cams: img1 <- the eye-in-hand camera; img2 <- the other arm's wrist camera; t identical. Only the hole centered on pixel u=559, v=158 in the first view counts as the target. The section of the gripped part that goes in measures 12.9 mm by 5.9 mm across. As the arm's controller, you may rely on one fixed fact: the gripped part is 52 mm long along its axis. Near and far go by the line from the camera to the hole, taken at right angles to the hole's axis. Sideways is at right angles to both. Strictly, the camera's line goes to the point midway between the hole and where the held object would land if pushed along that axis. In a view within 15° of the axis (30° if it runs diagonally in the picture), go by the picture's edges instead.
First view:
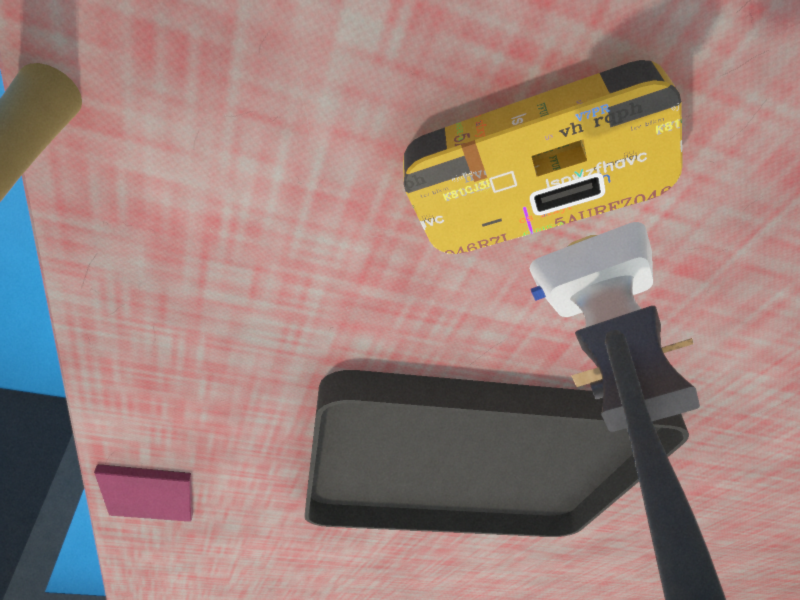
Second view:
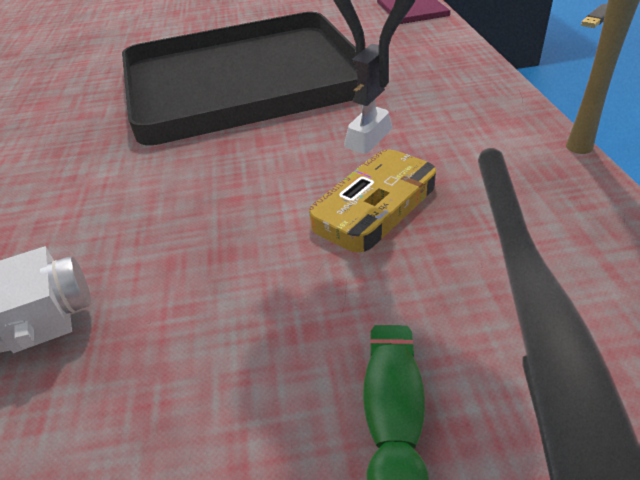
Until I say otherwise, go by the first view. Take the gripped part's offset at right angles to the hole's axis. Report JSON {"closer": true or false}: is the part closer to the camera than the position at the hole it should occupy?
{"closer": false}

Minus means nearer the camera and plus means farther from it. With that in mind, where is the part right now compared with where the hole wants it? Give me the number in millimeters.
+6 mm

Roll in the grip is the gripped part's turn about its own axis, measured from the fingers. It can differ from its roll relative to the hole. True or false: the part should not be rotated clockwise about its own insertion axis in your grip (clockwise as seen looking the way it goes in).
False

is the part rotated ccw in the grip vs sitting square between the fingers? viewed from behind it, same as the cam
yes

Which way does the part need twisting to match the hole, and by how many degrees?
Clockwise, 6°

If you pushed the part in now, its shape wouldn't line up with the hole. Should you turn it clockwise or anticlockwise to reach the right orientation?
Turn it clockwise.

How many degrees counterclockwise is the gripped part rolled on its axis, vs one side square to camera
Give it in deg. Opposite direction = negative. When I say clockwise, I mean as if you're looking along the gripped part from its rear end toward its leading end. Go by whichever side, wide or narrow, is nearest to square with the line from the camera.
-1

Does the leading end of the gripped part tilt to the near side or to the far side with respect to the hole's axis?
Far side

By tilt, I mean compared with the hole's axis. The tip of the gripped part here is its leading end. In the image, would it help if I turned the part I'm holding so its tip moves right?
Yes

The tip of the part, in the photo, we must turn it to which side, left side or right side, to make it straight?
right
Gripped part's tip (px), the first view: (582, 241)
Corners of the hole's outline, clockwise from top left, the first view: (531, 155), (583, 139), (587, 161), (536, 176)
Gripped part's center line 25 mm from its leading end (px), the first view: (610, 310)
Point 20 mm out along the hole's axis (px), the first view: (574, 202)
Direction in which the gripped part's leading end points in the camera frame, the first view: [-0.03, -0.71, 0.71]
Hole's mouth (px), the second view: (376, 196)
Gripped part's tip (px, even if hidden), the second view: (368, 148)
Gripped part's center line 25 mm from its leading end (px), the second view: (368, 106)
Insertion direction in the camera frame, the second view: [0.08, 0.74, 0.67]
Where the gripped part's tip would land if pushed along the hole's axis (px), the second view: (368, 192)
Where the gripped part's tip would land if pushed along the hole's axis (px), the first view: (560, 174)

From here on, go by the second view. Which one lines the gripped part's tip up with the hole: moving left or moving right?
Right
